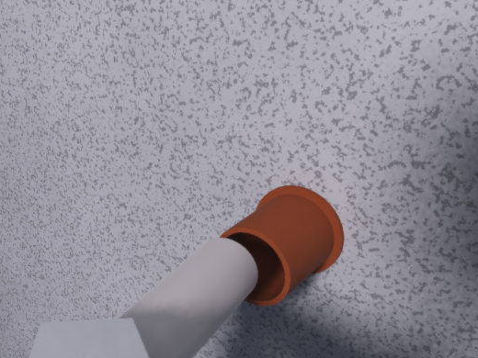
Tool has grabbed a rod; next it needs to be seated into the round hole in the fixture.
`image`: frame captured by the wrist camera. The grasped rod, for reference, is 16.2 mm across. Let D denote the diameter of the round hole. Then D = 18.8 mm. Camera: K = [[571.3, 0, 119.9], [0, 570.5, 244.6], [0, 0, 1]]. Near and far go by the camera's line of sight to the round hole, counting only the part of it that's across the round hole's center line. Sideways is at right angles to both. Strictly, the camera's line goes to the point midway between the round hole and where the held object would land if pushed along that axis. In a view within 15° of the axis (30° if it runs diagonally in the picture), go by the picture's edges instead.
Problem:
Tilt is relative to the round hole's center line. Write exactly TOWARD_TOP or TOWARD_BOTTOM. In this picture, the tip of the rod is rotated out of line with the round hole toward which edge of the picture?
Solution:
TOWARD_TOP

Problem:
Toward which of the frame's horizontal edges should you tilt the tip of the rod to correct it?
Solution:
Toward the bottom edge

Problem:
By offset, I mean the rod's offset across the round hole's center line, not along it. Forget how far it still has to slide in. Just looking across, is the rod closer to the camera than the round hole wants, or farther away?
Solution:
farther away

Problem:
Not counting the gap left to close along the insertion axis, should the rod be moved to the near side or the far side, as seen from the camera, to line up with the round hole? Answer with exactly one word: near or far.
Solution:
near

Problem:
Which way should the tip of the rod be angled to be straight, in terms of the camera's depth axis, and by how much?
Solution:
Toward the camera, 8°

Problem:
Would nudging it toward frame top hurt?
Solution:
Yes

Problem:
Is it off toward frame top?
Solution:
Yes

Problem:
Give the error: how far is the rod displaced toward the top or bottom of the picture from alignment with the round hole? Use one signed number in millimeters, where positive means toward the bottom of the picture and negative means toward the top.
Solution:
-3.6 mm
